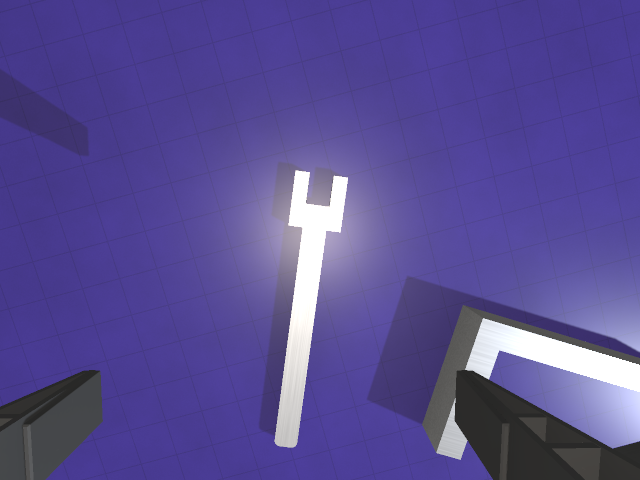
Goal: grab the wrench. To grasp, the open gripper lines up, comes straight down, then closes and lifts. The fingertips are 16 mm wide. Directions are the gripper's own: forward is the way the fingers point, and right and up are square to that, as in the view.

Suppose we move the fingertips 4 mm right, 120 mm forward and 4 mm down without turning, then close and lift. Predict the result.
The fingers miss it, and close on air.

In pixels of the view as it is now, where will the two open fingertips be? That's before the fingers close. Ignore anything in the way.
(218, 304) and (389, 305)

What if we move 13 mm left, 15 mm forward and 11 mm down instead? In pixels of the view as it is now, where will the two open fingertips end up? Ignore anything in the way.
(89, 406) and (399, 405)

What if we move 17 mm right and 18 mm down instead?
(160, 453) and (507, 452)
